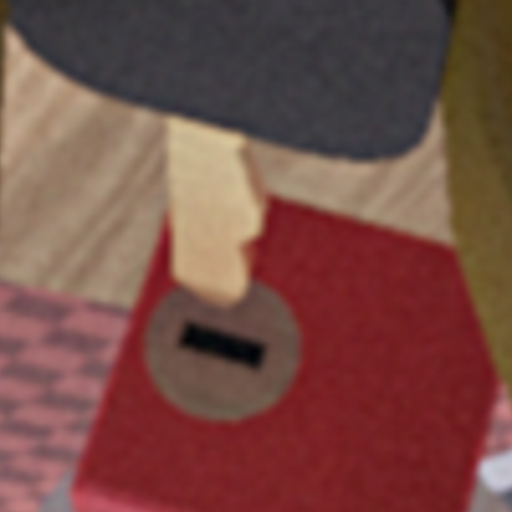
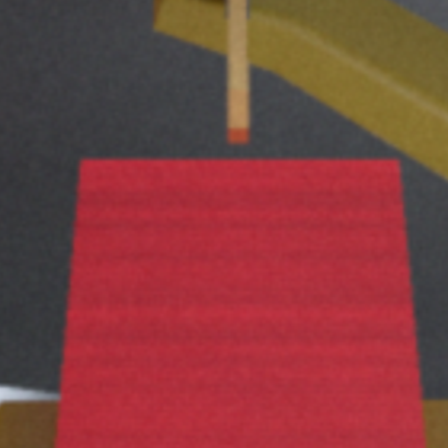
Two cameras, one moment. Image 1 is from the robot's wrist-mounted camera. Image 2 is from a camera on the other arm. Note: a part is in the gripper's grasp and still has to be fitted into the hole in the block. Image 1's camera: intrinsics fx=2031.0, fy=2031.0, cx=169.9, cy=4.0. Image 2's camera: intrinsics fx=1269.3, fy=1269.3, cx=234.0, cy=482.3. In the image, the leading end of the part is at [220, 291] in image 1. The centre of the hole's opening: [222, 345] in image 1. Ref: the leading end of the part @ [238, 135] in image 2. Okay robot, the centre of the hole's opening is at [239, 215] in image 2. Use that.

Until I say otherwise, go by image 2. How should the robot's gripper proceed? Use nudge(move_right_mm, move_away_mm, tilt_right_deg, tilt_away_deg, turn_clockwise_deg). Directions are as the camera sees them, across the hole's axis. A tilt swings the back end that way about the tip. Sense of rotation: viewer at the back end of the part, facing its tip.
nudge(0.1, 0.2, 0, 0, 0)
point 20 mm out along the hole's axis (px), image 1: [222, 246]
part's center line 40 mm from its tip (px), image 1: [220, 31]
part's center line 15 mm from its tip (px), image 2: [237, 37]
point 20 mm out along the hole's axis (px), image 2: [238, 76]
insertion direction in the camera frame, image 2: [0.00, 0.85, -0.53]
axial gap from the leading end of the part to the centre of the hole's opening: 11 mm
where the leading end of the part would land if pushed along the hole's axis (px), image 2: [238, 214]
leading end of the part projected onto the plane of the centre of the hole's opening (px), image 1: [220, 343]

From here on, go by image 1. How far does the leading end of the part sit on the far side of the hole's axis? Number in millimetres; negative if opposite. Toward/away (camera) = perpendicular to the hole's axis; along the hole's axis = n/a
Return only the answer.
0
